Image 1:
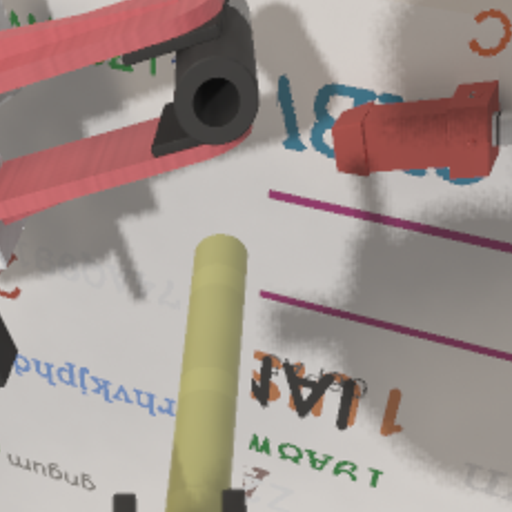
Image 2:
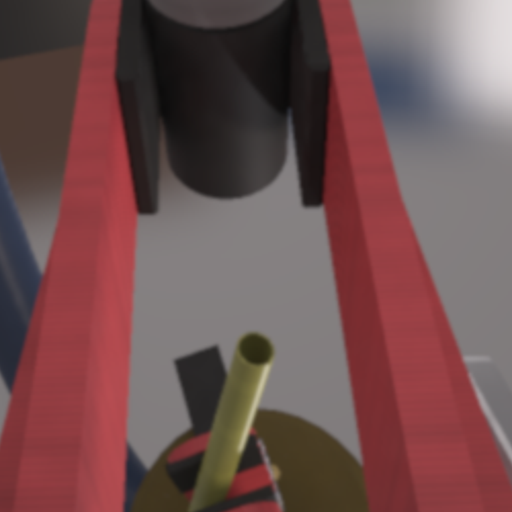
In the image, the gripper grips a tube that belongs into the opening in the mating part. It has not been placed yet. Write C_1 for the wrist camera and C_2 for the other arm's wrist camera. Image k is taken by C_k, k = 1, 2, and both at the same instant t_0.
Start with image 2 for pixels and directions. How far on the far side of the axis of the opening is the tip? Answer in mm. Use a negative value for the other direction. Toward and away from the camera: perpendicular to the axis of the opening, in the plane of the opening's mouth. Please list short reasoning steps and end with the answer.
Image 2: tip at [255, 349], opening at [226, 149]
Image 1: tip at [221, 255], opening at [216, 102]
Let g be the gap along the axis, d the offset away from image 2's camera, and s the offset to the right in image 2
s ≈ 3.4 mm
In image 2 it looks 37.6 mm out along the axis: 0.59 g - 0.81 d + 0.02 s = 37.6
In image 1 it looks 0.0 mm across the axis (right is positive): 0.97 d - 0.25 s = 0.0
Solving: g = 64.8 mm, d = 0.9 mm
Answer: 0.9
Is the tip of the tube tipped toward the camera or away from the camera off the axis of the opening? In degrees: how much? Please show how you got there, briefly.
Tip at [255, 349]
50 mm back along its center line: [217, 471]
If it were straight, that would be at [257, 441]
The difference has a component of 31.7 px toward the camera
At about 4.66 px/mm, that's 31.7 / 4.66 = 6.8 mm
Its back end leans asin(6.8 / 50) = 8° that way, so its tip points away from the camera
Answer: 8° away
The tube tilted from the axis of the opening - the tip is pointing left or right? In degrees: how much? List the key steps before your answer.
Tip at [255, 349]
50 mm back along its center line: [217, 471]
If it were straight, that would be at [257, 441]
The difference has a component of 40.6 px left
At about 4.4 px/mm, that's 40.6 / 4.4 = 9.2 mm
Its back end leans asin(9.2 / 50) = 11° that way, so its tip points right
Answer: 11° right
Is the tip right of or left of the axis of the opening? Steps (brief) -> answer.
Tip at [255, 349], opening at [226, 149]
Gap along the axis ≈ 65.1 mm
Pushed straight in, it lands at [252, 143]
Its miss has a component of 25.3 px right
Scale that way ≈ 7.47 px/mm
Offset = 25.3 / 7.47 = 3.4 mm
Answer: right
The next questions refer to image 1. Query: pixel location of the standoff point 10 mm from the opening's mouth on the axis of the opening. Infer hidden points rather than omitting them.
[217, 123]
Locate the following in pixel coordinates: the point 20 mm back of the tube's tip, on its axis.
[211, 362]
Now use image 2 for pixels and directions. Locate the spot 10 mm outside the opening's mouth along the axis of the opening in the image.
[229, 191]
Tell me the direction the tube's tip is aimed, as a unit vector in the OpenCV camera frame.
[0.12, -0.77, -0.62]
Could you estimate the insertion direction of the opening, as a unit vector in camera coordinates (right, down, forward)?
[-0.06, -0.69, -0.73]
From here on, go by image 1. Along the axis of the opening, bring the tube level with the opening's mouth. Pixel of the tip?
[215, 83]
